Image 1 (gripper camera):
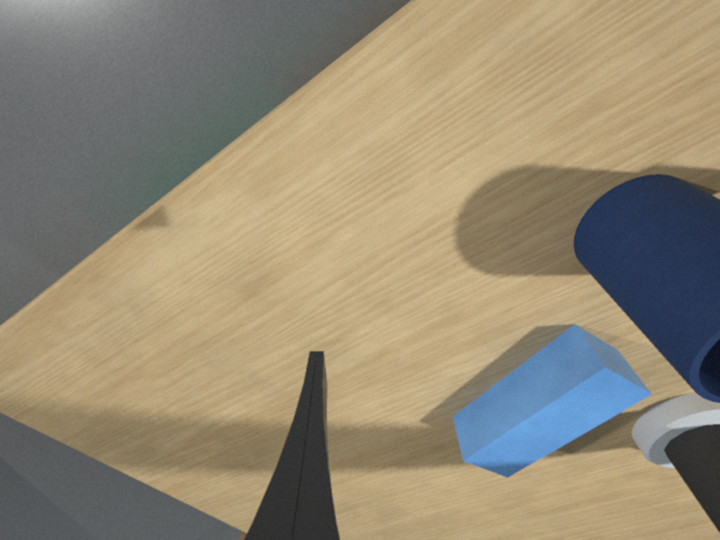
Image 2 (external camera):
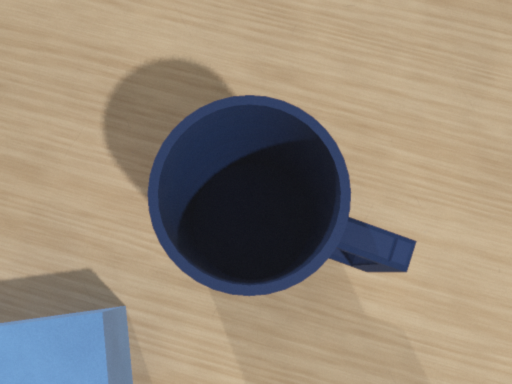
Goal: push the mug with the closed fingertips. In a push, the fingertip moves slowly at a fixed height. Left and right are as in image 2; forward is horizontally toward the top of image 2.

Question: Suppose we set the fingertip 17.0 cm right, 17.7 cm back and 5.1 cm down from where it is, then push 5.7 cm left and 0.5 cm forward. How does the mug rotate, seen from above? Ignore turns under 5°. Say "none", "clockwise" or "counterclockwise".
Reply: clockwise
